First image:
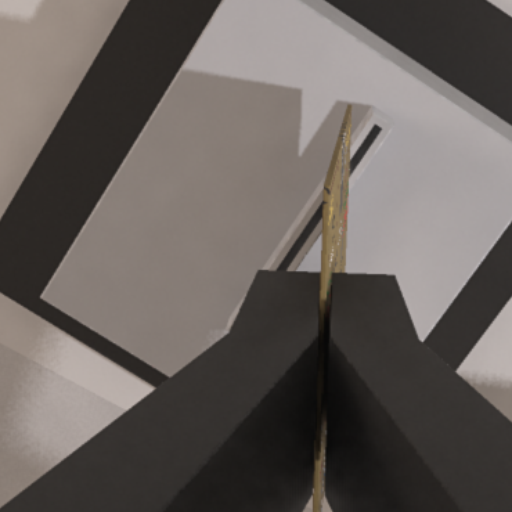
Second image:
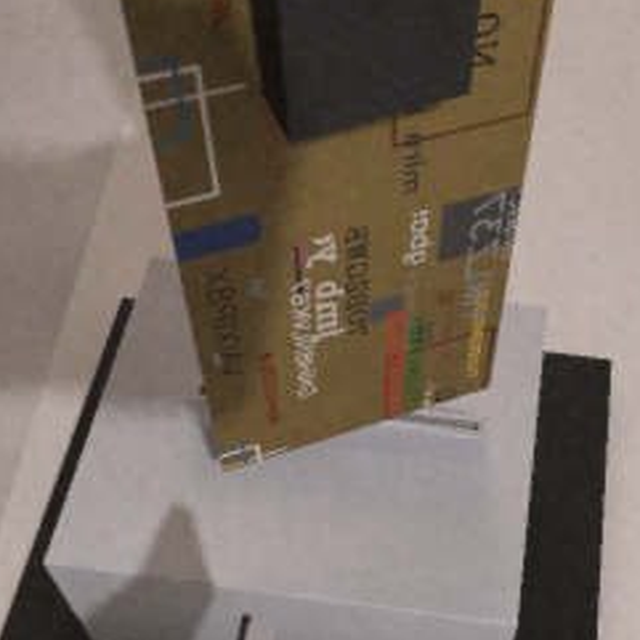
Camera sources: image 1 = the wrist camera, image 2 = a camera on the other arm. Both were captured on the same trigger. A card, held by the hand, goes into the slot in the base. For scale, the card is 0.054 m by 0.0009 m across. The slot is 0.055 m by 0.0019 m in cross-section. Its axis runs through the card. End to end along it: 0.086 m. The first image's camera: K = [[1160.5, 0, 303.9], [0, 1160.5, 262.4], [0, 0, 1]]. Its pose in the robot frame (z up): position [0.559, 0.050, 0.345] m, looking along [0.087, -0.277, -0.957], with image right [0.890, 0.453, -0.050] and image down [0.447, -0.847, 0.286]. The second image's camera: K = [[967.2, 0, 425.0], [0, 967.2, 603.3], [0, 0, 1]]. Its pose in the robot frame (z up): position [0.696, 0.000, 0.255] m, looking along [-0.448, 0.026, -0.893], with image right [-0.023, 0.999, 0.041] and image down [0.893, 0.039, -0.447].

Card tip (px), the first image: (344, 231)
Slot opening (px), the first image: (307, 231)
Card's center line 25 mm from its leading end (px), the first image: (339, 261)
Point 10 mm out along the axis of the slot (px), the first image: (305, 243)
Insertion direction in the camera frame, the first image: [0.05, -0.29, 0.96]
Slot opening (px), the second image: (338, 408)
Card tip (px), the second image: (360, 427)
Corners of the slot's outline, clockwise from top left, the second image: (202, 386), (477, 422), (476, 430), (200, 394)
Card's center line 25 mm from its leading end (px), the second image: (359, 331)
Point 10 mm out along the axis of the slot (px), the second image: (336, 374)
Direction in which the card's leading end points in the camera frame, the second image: [-0.05, 0.48, 0.88]
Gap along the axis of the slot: 3 mm
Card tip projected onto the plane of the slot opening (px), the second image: (360, 437)
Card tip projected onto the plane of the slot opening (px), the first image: (345, 227)
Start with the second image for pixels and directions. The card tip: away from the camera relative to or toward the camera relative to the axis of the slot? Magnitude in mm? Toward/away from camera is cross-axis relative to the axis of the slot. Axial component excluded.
7 mm toward
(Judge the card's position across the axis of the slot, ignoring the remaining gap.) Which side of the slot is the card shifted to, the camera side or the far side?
The camera side, 7 mm.
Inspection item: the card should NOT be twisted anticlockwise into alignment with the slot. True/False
True
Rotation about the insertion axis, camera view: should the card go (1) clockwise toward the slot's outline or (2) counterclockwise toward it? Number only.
1
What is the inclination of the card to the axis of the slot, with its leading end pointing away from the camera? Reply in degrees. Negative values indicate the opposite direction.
-2
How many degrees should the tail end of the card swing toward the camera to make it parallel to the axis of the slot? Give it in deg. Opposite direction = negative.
2
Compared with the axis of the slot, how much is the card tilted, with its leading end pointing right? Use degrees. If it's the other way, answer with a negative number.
-1
